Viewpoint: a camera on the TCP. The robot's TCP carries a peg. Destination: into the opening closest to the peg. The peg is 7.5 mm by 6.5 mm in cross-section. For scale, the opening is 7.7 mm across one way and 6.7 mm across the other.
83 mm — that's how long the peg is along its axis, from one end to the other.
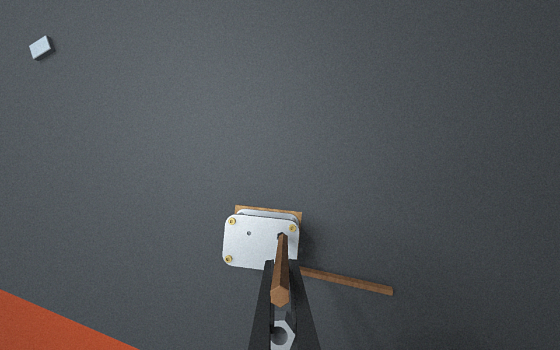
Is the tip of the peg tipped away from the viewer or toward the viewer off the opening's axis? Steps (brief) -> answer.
If it were straight, the peg would be seen about 17° from end-on
It's seen about 13° from end-on
Its tail end leans 17 - 13 = 4° toward the viewer, so its tip points away from the viewer
Answer: Away
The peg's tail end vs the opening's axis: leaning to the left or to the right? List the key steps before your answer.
Tip at (283, 238)
50 mm back along its center line: (281, 262)
If it were straight, that would be at (277, 268)
The difference has a component of 3.2 px to the right
At about 2.02 px/mm, that's 3.2 / 2.02 = 1.6 mm
Its tail end leans asin(1.6 / 50) = 2° that way, so its tip points to the left
Answer: Right
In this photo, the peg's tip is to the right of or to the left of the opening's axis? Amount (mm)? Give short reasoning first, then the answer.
Tip at (283, 238), opening at (281, 237)
Gap along the axis ≈ 7.8 mm
Pushed straight in, it lands at (283, 235)
Its miss has a component of 2.1 px to the right
Scale that way ≈ 1.29 px/mm
Offset = 2.1 / 1.29 = 1.6 mm
Answer: Right, 1.6 mm
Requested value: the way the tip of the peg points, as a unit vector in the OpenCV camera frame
[0.03, 0.06, 1.00]
